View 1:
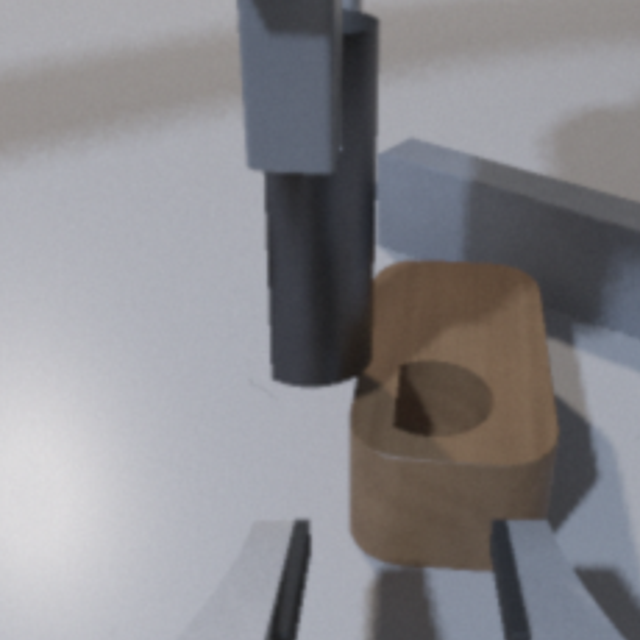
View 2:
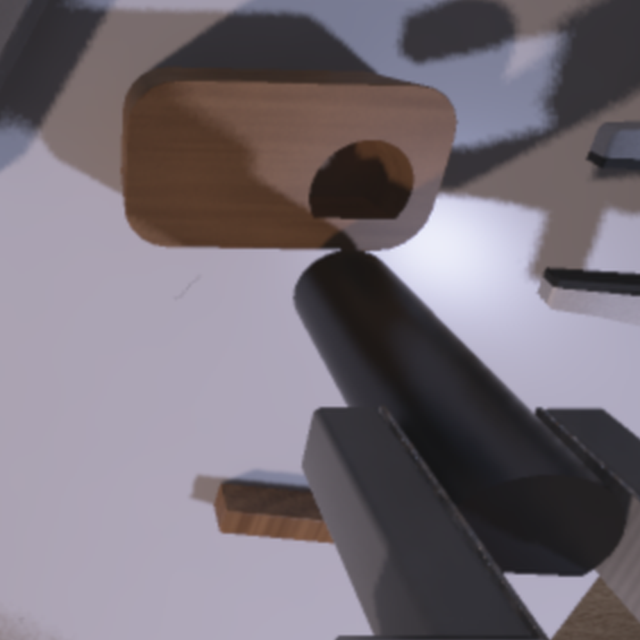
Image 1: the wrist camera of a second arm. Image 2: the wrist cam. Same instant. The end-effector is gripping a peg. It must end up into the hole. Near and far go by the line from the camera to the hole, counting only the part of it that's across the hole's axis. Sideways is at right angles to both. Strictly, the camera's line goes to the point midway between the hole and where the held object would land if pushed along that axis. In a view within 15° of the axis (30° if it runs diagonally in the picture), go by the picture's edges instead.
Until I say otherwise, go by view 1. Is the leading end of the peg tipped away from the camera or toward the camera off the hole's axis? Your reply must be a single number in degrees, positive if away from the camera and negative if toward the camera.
-3
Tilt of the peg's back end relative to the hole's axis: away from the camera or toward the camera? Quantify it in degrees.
Away, 3 degrees
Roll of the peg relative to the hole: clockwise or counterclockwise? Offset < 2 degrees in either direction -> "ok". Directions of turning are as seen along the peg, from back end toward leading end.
ok
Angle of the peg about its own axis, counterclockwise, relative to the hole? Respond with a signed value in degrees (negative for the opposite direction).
+1
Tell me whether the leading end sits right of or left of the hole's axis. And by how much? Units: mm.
Left, 23.9 mm
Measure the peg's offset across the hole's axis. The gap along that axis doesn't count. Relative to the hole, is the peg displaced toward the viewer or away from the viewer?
Away from the viewer
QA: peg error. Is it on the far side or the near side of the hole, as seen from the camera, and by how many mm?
Far side, 4.2 mm
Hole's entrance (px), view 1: (432, 396)
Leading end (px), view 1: (313, 354)
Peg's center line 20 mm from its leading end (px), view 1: (312, 264)
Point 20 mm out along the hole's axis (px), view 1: (437, 312)
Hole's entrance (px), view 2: (360, 190)
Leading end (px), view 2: (342, 292)
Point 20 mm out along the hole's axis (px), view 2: (404, 221)
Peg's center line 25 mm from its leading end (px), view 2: (387, 353)
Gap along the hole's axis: 6.9 mm
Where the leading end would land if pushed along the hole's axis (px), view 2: (331, 279)
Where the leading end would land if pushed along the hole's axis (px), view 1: (314, 382)
